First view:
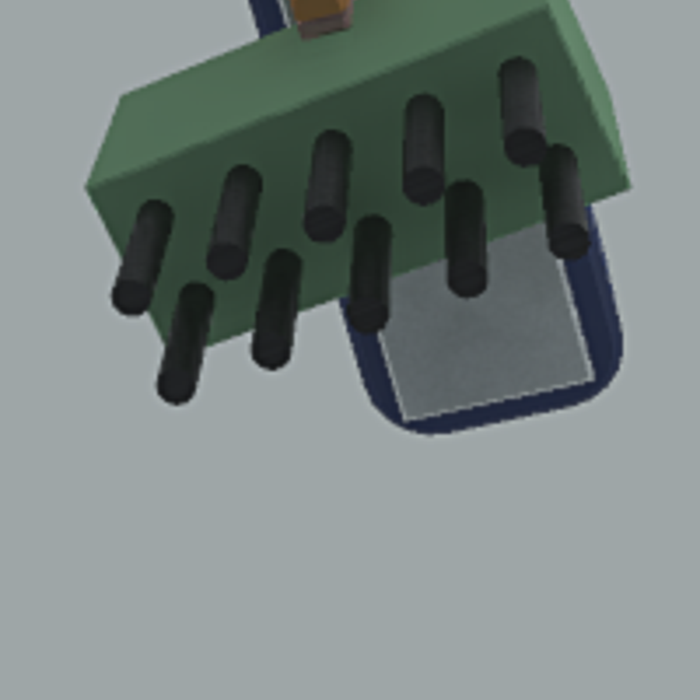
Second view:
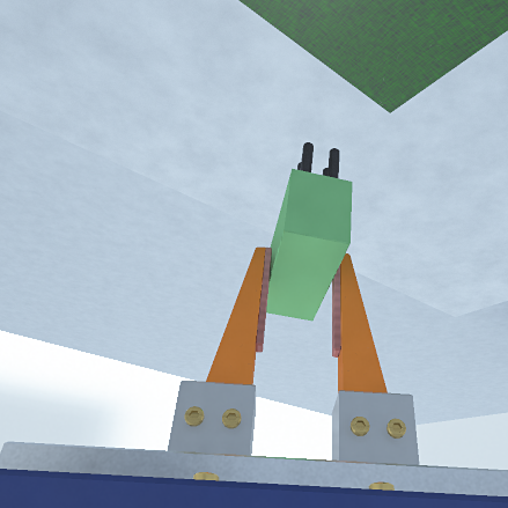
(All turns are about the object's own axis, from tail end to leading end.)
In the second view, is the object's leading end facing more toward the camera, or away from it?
away
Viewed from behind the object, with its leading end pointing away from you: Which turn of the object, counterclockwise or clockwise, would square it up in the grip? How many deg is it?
counterclockwise, 8°
